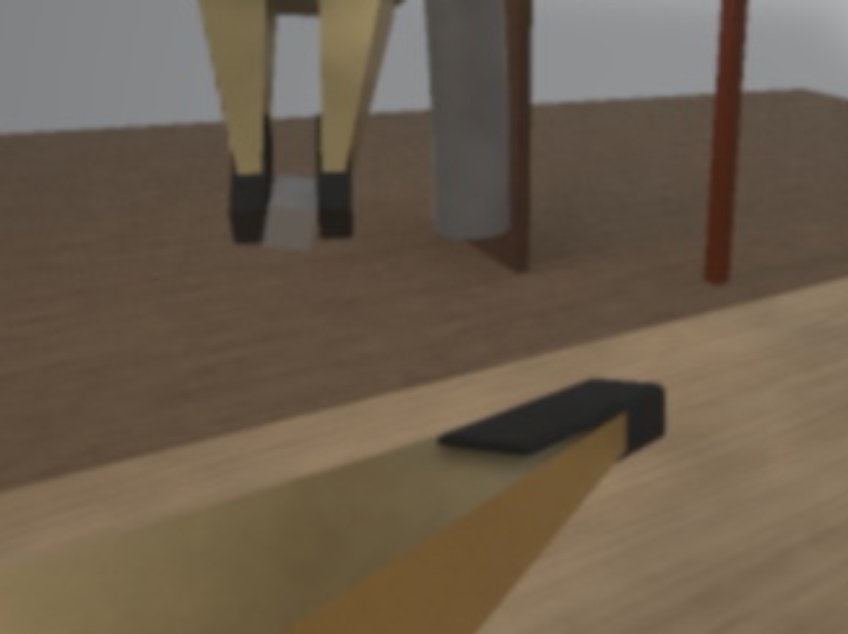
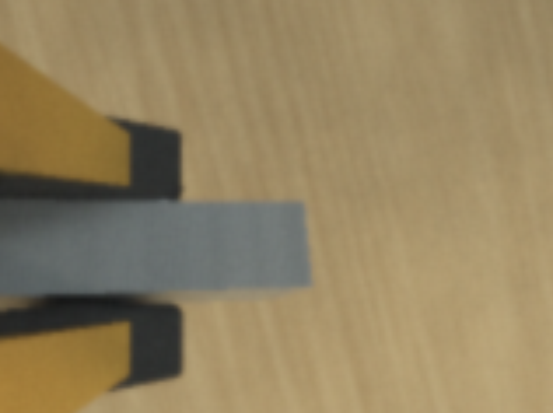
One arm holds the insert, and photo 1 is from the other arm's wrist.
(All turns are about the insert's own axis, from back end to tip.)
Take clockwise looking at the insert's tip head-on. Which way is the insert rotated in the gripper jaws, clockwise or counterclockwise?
Clockwise
